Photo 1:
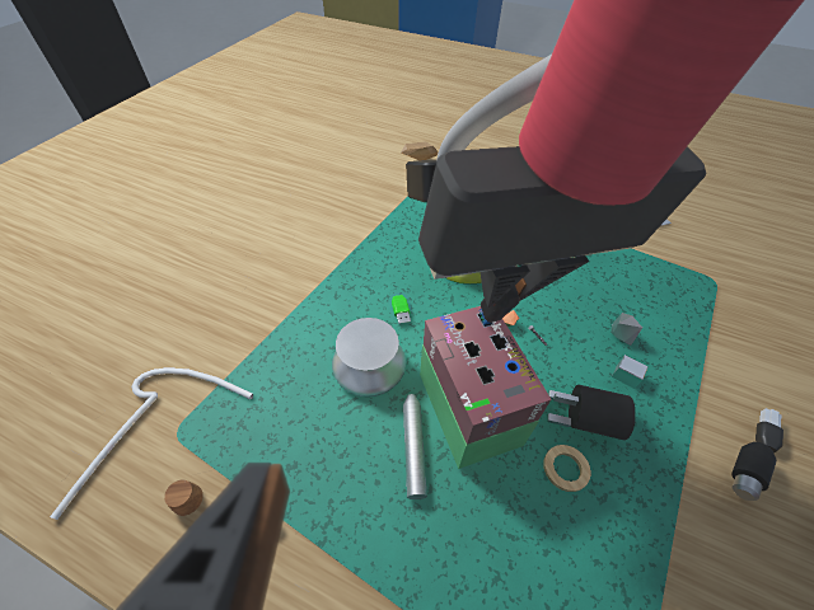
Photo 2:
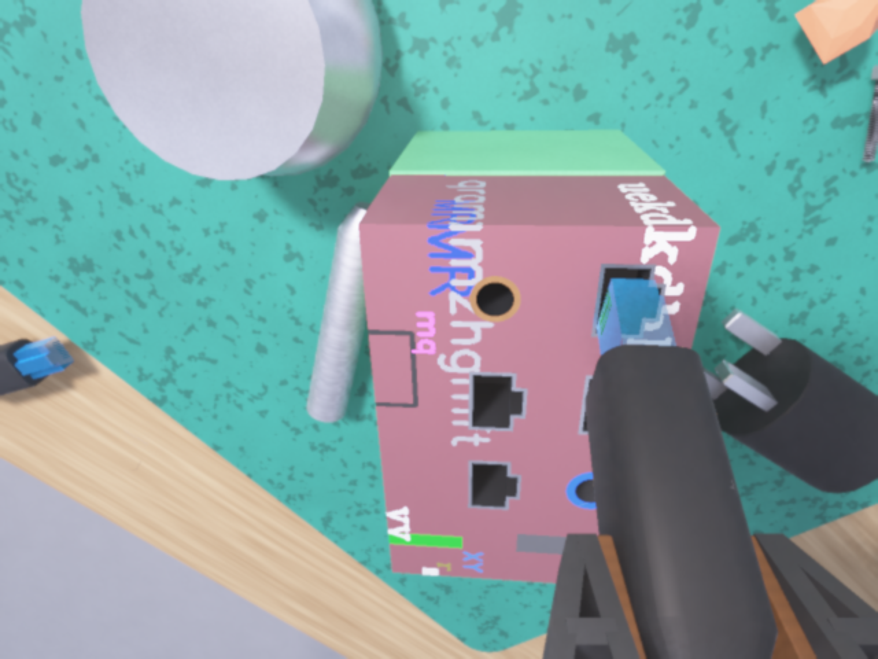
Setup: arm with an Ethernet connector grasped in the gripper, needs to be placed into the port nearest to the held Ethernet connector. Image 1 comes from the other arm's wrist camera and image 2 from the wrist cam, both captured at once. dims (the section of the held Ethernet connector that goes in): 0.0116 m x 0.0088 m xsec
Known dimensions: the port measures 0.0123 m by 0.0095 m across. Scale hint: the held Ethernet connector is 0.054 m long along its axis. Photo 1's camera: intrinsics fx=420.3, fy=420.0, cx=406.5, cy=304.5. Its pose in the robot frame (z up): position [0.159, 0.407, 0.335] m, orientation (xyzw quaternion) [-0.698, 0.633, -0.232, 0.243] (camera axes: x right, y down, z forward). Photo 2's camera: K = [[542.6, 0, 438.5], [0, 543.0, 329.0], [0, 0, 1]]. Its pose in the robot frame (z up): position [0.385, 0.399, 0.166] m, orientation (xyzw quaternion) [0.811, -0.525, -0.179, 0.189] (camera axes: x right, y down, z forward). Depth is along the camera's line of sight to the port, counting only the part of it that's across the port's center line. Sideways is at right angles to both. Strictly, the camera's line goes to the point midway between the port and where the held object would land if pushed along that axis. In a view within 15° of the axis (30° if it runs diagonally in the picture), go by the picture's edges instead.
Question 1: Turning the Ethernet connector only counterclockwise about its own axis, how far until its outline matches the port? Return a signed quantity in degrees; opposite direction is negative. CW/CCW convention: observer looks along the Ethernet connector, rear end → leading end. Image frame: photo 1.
2
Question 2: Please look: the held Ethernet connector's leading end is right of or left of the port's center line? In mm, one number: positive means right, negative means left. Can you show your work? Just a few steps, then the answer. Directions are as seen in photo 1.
Leading end at [485, 316], port at [485, 319]
Gap along the axis ≈ 2.1 mm
Pushed straight in, it lands at [484, 318]
Its miss has a component of 0.9 px left
Scale that way ≈ 1.35 px/mm
Offset = 0.9 / 1.35 = 0.7 mm
Final answer: -0.7
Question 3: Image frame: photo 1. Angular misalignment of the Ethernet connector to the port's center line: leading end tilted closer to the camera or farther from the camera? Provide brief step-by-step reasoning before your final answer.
Leading end at [485, 316]
50 mm back along its center line: [508, 292]
If it were straight, that would be at [497, 270]
The difference has a component of 15.4 px closer to the camera
At about 1.11 px/mm, that's 15.4 / 1.11 = 13.9 mm
Its rear end leans asin(13.9 / 50) = 16° that way, so its leading end points farther from the camera
Final answer: Farther
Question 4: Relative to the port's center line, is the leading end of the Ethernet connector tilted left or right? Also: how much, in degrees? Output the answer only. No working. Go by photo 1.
12 degrees left
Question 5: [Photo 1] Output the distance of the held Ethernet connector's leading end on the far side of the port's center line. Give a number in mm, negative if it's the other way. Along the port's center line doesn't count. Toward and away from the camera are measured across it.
0.5
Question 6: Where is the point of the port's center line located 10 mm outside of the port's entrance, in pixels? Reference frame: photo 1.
[487, 311]
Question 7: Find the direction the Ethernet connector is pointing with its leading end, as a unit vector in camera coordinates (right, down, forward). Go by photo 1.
[-0.12, 0.34, 0.93]
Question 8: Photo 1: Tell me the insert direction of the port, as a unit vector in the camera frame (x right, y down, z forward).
[-0.02, 0.63, 0.77]
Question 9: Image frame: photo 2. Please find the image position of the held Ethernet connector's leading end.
[624, 303]
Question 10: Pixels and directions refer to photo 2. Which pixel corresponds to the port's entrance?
[622, 302]
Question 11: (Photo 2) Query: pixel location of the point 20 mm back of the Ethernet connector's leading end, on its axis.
[644, 409]
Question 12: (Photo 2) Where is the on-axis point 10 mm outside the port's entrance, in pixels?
[635, 332]
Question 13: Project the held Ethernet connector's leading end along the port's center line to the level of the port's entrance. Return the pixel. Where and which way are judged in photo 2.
[621, 298]
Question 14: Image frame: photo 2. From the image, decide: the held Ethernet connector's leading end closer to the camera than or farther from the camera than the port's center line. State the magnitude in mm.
0.8 mm closer
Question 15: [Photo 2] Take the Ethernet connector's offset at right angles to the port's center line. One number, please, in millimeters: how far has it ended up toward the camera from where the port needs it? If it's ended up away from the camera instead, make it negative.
+0.8 mm
